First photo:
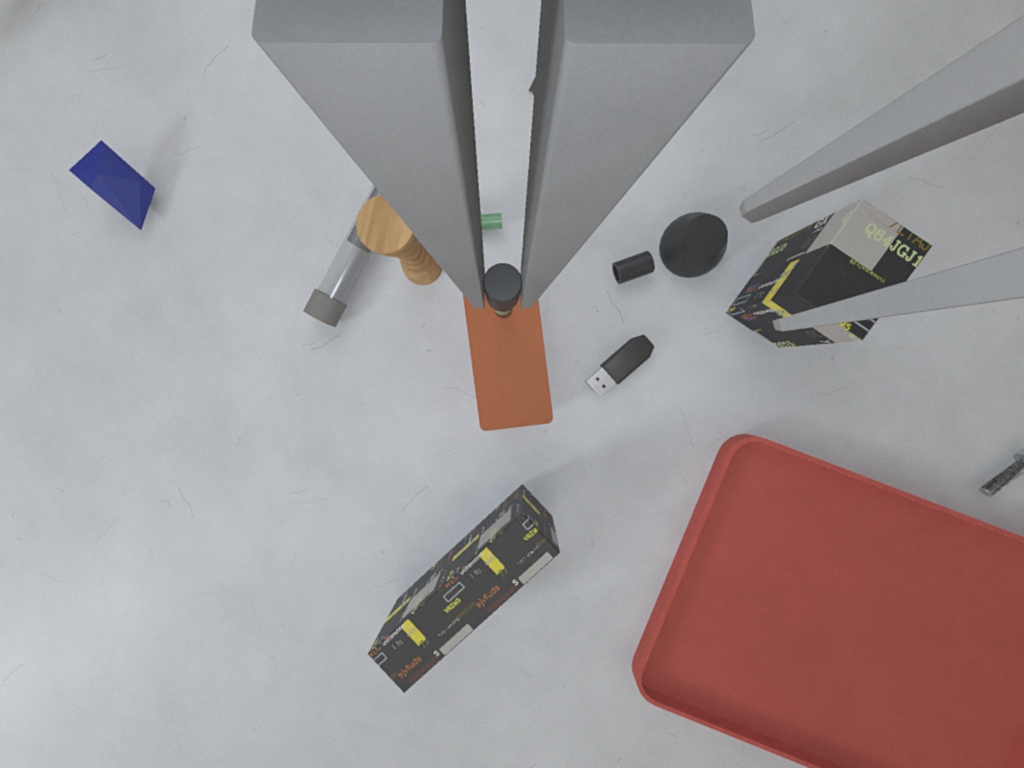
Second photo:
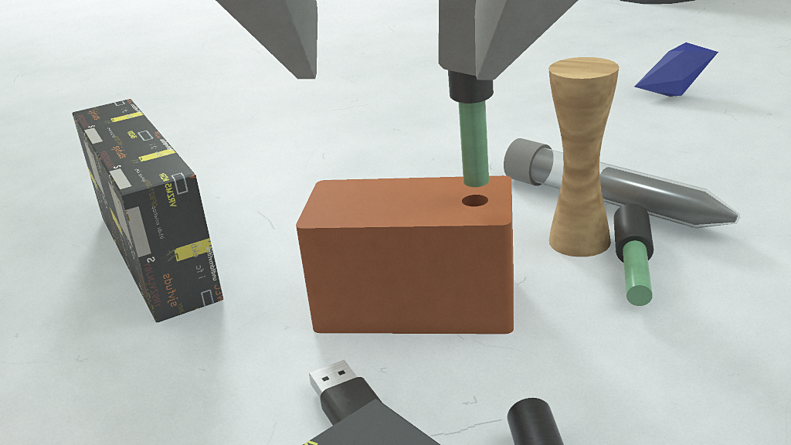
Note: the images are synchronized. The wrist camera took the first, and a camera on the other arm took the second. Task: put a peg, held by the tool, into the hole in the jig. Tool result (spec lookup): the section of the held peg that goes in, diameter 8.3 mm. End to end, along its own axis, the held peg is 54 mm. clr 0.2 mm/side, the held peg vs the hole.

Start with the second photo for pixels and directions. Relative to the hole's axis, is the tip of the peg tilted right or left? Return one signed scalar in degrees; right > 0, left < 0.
0
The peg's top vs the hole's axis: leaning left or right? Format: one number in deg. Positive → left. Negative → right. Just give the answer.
0
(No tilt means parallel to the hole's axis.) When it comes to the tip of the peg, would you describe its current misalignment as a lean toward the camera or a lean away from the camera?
Away
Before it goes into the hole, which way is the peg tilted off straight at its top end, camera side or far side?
Camera side
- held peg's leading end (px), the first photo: (502, 305)
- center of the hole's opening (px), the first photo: (503, 309)
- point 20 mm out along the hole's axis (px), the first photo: (501, 303)
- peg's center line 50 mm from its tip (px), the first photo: (502, 284)
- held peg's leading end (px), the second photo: (476, 181)
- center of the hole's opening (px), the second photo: (474, 200)
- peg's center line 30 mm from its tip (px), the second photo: (471, 93)
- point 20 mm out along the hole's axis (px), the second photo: (472, 143)
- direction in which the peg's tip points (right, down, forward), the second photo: [0.10, 0.86, 0.51]
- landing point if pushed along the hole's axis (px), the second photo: (477, 200)
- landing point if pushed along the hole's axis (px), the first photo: (503, 308)
